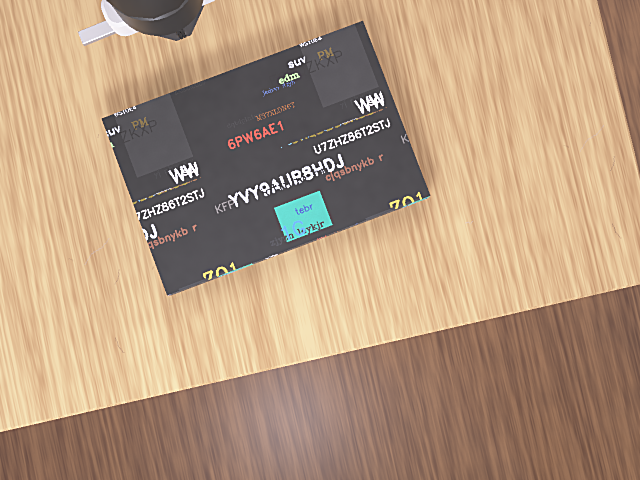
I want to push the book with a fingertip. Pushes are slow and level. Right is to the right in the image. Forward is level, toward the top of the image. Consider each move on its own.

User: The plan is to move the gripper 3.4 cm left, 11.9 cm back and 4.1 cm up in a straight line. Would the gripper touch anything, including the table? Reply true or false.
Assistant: false

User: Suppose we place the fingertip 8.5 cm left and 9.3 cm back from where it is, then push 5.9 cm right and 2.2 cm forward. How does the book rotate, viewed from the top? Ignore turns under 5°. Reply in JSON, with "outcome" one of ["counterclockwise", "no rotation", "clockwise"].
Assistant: {"outcome": "clockwise"}

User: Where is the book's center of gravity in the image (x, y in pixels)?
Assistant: (266, 159)
